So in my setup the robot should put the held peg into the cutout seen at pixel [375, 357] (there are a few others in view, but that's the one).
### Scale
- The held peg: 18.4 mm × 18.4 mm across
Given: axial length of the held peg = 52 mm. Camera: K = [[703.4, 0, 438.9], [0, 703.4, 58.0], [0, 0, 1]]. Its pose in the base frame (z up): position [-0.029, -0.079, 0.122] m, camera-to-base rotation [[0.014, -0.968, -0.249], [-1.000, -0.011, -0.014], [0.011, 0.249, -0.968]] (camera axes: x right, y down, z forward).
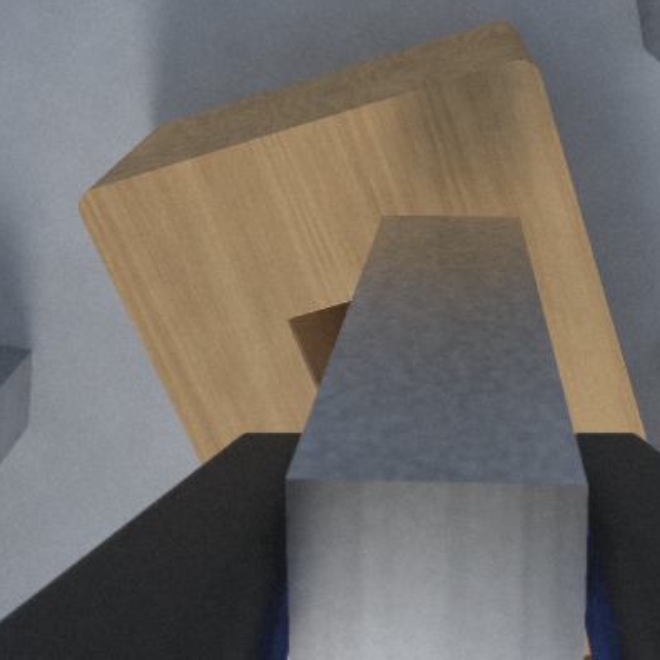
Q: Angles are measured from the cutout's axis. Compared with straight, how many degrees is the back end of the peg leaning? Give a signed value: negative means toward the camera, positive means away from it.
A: -9°
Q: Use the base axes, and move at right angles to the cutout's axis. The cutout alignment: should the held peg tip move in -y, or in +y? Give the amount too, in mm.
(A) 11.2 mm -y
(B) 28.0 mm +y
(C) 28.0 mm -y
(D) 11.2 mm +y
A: D
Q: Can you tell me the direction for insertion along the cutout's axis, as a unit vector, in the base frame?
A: [0.00, 0.00, -1.00]
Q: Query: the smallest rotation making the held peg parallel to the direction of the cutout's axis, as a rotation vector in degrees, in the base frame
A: [3, -9, 0]
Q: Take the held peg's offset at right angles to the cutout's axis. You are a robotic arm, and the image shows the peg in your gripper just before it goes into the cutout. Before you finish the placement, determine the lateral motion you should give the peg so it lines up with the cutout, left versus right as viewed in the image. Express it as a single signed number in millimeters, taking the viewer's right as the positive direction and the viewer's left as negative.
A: -10.4 mm
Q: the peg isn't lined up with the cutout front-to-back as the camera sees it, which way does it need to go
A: back, away from the camera
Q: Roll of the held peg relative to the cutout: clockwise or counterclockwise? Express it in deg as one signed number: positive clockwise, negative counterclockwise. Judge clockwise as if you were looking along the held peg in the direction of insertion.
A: 18
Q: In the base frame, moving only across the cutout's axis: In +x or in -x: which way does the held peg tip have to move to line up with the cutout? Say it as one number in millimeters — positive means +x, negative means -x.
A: -19.2
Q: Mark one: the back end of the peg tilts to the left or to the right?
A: left
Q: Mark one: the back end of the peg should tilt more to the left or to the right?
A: right
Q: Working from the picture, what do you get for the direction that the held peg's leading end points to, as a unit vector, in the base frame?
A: [-0.16, -0.05, -0.99]
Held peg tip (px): (450, 282)
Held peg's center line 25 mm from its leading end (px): (446, 382)
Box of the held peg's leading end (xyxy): [382, 215, 519, 348]
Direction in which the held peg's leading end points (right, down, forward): [0.03, -0.09, 1.00]
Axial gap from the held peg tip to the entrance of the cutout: 9.6 mm
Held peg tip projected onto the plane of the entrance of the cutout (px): (449, 246)
